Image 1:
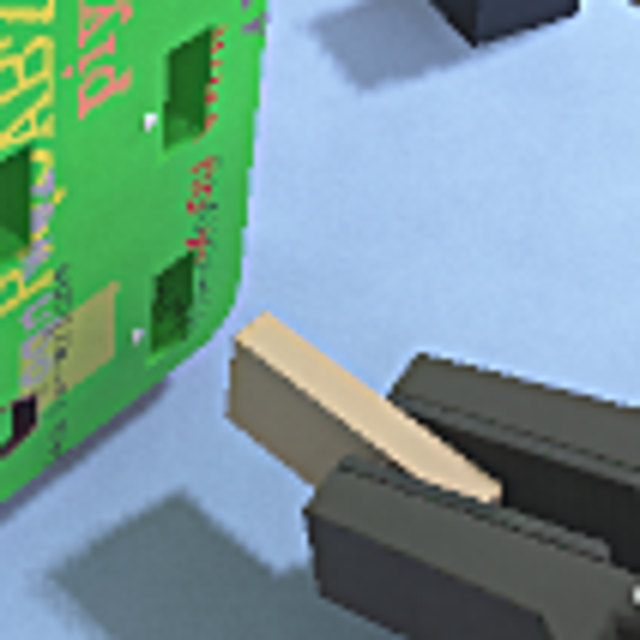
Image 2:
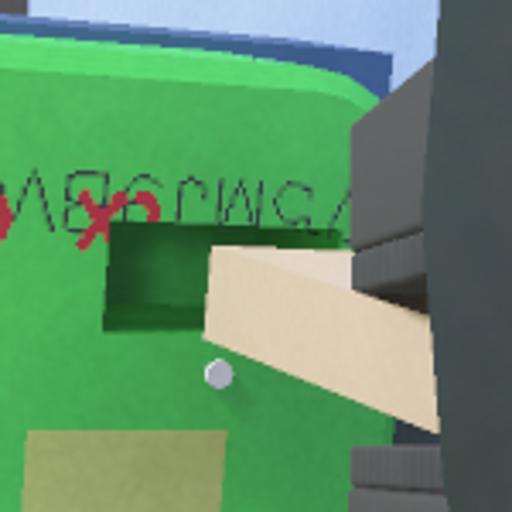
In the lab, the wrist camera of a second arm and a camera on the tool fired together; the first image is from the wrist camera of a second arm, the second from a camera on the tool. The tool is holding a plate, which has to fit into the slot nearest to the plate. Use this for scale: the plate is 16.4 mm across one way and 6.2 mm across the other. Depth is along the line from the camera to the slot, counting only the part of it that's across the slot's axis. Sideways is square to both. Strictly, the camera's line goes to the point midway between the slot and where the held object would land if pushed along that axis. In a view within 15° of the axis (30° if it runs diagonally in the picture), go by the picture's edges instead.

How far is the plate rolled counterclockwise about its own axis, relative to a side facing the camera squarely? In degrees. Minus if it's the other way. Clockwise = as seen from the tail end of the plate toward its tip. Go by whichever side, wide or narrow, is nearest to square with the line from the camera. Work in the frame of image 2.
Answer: 15

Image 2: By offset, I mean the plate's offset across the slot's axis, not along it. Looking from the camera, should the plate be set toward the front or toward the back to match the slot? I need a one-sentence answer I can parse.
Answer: It should be set toward the front.

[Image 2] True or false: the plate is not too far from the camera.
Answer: False

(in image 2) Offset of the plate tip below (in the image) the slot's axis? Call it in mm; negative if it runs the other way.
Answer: -1.1

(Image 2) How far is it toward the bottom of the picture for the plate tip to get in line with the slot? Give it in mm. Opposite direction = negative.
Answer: 1.1
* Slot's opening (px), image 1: [172, 307]
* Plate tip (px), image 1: [244, 364]
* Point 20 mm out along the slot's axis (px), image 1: [286, 396]
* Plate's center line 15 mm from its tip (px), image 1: [333, 433]
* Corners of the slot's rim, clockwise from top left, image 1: [153, 277], [196, 246], [189, 336], [148, 367]
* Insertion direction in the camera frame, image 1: [-0.68, -0.47, 0.57]
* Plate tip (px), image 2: [318, 295]
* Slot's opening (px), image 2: [225, 280]
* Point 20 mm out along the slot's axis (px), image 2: [352, 325]
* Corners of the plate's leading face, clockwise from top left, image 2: [210, 244], [429, 255], [420, 343], [202, 338]
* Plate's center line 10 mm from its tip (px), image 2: [387, 318]
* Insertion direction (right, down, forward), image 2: [-0.50, -0.17, 0.85]
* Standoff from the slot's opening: 12.3 mm
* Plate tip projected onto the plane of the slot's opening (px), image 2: [242, 270]
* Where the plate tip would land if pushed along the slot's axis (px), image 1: [175, 310]
